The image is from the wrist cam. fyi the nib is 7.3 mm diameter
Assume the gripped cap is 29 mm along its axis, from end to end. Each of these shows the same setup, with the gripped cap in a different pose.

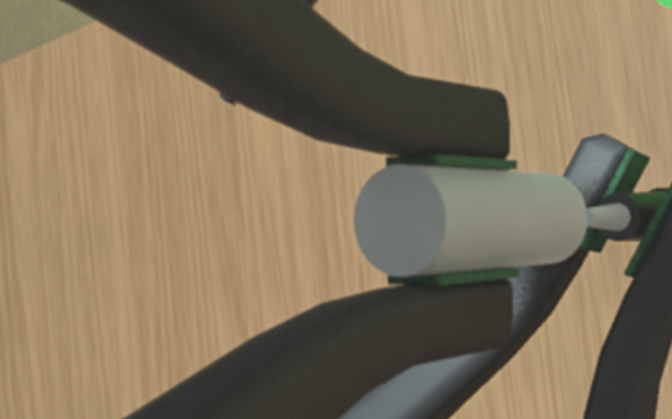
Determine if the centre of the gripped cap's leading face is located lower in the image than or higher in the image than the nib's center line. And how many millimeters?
0 mm

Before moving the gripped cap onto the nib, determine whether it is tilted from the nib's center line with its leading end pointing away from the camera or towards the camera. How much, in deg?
0°

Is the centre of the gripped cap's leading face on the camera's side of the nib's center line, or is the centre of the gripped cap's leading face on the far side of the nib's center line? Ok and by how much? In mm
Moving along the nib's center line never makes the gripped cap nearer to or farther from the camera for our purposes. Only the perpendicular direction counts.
0 mm

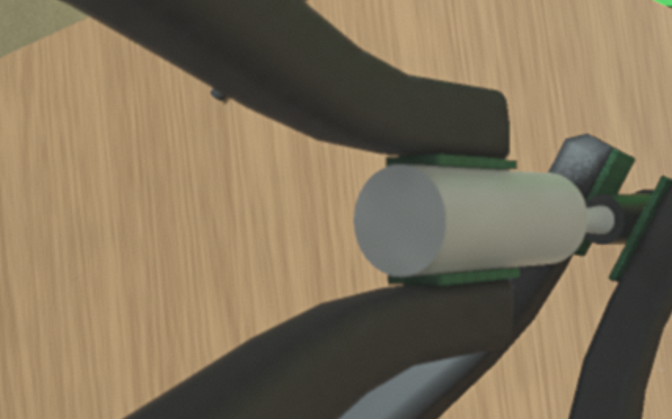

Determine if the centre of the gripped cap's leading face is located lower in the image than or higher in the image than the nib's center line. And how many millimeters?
0 mm

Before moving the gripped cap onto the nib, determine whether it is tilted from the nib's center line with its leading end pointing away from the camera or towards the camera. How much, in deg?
0°

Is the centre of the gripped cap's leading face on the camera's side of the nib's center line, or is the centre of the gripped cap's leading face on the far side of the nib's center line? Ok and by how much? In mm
0 mm

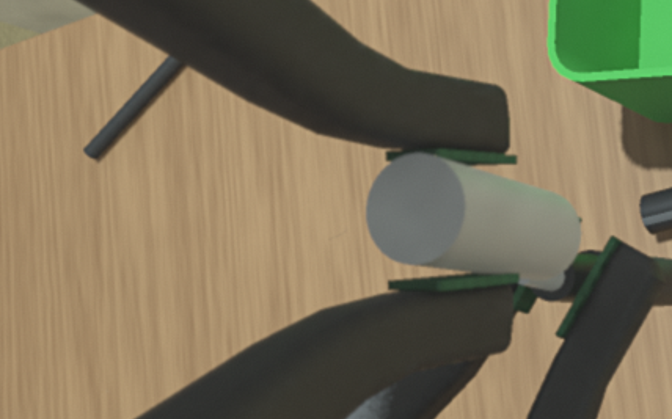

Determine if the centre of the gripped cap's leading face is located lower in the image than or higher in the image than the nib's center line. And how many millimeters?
Higher, 5 mm

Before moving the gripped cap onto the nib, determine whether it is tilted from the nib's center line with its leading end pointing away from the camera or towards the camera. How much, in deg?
Towards, 1°

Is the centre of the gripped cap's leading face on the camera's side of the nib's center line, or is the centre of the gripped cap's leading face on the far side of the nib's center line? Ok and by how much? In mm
Camera's side, 4 mm

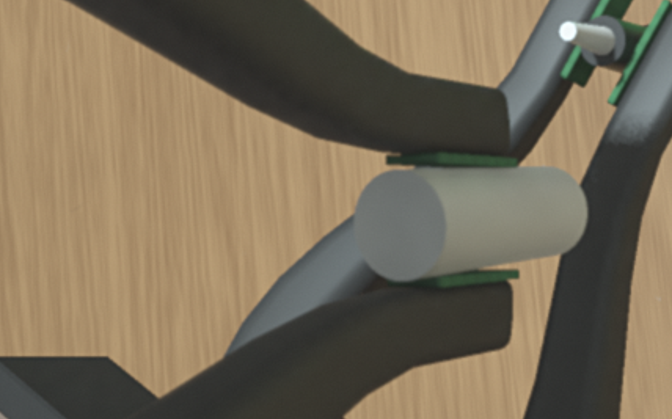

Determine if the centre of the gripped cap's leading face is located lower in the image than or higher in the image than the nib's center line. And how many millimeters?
Lower, 22 mm

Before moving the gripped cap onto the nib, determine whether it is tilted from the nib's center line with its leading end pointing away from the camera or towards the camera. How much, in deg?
0°

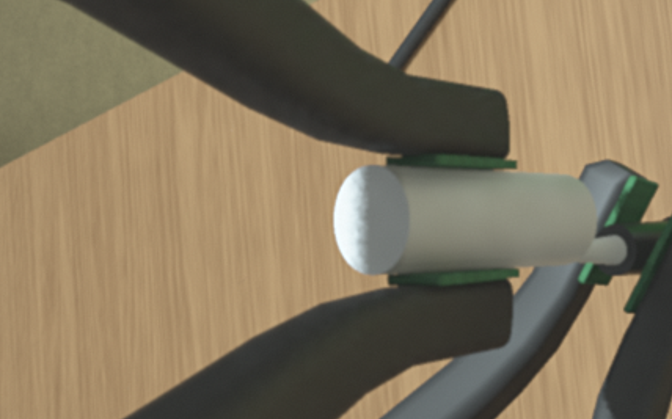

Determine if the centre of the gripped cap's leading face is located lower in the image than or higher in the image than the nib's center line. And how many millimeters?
Higher, 4 mm

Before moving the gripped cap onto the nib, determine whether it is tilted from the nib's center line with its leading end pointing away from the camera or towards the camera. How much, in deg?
Towards, 2°

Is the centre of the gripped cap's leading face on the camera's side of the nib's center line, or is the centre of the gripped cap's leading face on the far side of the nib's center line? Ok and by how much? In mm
0 mm

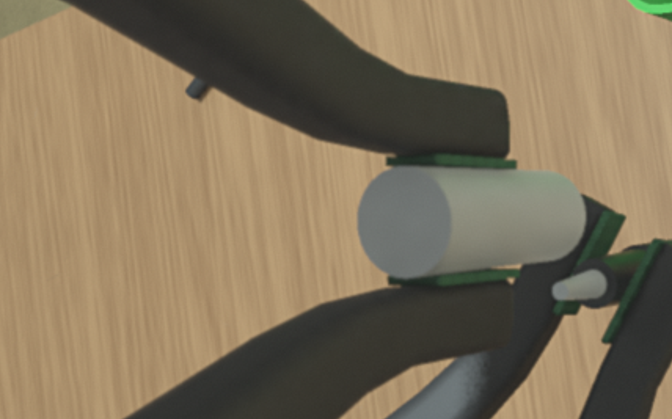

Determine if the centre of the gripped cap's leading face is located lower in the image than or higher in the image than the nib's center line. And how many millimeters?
Higher, 9 mm

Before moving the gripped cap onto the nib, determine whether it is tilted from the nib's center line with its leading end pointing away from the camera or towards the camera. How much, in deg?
Away, 1°
